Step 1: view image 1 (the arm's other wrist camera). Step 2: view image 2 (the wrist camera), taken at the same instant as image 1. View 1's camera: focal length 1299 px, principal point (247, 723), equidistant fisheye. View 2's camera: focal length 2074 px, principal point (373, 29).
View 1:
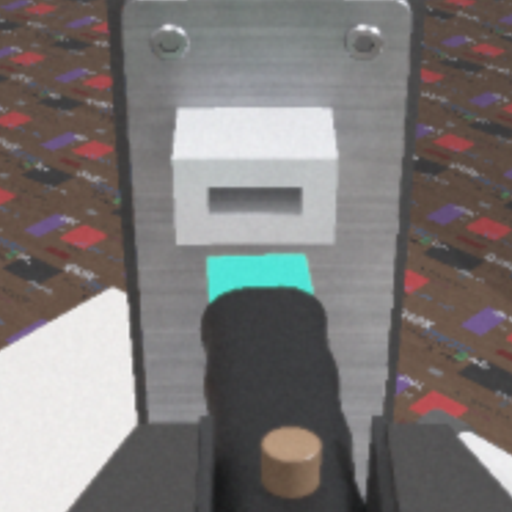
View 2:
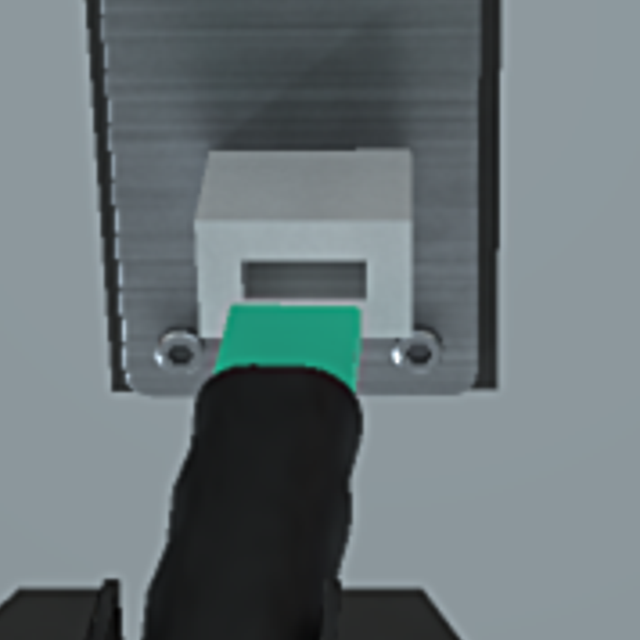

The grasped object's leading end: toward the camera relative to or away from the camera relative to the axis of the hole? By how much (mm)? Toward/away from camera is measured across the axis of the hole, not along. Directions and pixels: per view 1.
away, 2.3 mm

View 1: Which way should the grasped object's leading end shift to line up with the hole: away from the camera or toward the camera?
toward

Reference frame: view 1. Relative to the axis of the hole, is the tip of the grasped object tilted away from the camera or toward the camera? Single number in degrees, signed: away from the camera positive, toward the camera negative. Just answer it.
+3

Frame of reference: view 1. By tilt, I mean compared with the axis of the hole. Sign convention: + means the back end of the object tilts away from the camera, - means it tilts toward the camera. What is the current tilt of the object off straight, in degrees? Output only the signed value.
-3

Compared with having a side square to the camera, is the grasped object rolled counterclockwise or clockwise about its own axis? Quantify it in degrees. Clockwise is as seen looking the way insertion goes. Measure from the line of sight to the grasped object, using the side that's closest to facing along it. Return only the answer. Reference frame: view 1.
clockwise, 6 degrees

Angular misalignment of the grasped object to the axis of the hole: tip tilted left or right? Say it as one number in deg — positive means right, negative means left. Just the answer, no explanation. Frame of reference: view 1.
-3

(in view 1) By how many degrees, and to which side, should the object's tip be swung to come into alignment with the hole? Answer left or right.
3 degrees, right
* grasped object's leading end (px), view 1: (256, 268)
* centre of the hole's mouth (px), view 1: (255, 201)
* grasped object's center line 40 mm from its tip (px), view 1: (285, 492)
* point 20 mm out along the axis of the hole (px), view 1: (256, 293)
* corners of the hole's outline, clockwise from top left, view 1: (207, 187), (302, 187), (302, 215), (208, 216)
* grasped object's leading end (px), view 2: (296, 322)
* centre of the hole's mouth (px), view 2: (304, 280)
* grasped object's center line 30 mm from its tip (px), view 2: (250, 571)
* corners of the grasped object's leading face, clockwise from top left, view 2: (234, 303), (357, 306), (358, 341), (235, 338)
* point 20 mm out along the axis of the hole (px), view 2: (292, 406)
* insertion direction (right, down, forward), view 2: [0.01, -0.37, 0.93]
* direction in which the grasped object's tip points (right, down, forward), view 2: [0.07, -0.42, 0.90]
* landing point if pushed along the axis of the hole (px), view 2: (303, 256)
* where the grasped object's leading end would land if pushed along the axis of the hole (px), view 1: (255, 219)

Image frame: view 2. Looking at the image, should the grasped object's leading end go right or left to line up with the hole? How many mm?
right, 0.3 mm
